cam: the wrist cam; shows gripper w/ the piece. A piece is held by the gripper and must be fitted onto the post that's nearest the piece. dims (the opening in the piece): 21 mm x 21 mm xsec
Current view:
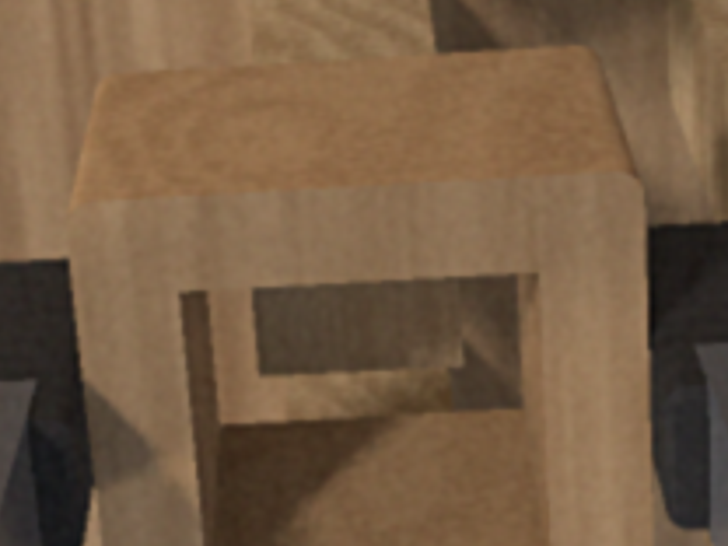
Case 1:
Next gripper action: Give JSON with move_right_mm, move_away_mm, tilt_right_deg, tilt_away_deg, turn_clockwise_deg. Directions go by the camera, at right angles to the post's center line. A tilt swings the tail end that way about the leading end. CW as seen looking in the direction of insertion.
{"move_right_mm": -0.5, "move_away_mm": 1.4, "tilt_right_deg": 0, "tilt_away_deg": 0, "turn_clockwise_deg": 0}
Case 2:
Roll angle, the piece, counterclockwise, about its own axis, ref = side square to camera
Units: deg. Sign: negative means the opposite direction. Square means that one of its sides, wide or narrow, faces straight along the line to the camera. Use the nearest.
1
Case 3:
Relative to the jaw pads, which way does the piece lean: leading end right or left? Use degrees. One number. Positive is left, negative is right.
0
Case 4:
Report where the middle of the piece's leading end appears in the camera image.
(361, 282)
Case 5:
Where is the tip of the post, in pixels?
(354, 281)
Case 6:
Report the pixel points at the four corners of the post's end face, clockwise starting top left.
(242, 194), (453, 182), (463, 366), (258, 377)
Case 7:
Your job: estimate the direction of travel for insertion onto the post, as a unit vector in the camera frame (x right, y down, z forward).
[0.02, -0.28, 0.96]
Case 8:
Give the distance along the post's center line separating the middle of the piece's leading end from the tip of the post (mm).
2.6 mm
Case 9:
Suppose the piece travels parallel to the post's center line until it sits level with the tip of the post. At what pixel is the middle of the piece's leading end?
(360, 262)
